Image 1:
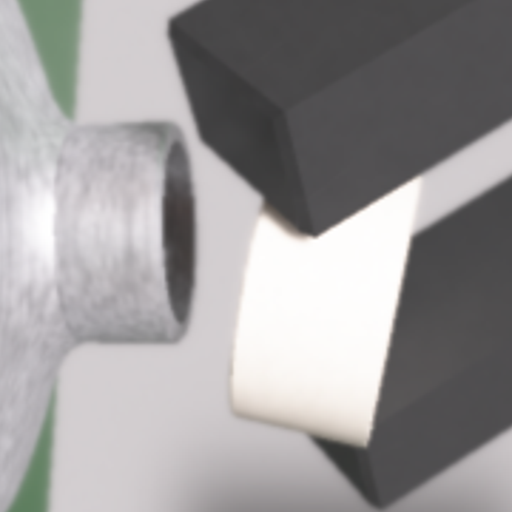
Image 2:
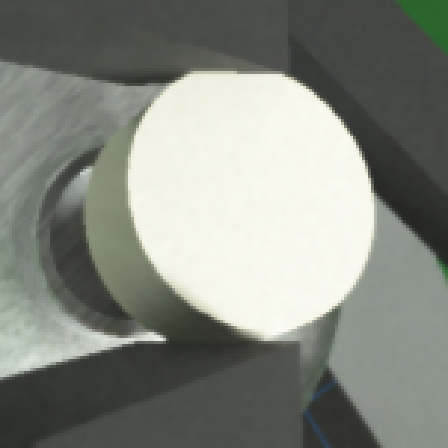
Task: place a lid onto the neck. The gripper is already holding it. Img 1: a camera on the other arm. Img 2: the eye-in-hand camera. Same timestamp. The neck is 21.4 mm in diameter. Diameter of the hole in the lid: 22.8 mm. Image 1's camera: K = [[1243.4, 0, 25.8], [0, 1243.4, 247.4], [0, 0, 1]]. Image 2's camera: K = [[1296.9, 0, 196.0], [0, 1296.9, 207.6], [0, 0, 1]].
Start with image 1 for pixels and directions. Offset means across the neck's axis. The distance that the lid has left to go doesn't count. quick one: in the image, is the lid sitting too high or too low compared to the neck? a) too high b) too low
b
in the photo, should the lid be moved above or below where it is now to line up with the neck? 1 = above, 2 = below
1
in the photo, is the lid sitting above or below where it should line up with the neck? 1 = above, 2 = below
2
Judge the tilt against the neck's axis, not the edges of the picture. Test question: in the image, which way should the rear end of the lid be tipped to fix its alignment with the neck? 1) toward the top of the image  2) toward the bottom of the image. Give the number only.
1
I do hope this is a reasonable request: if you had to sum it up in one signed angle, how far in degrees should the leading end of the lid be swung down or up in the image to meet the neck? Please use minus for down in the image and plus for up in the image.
-12°
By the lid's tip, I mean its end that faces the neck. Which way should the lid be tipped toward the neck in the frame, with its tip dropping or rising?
dropping
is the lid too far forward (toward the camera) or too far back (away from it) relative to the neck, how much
too far forward, 4 mm
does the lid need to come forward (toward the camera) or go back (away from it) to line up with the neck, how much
back, 4 mm
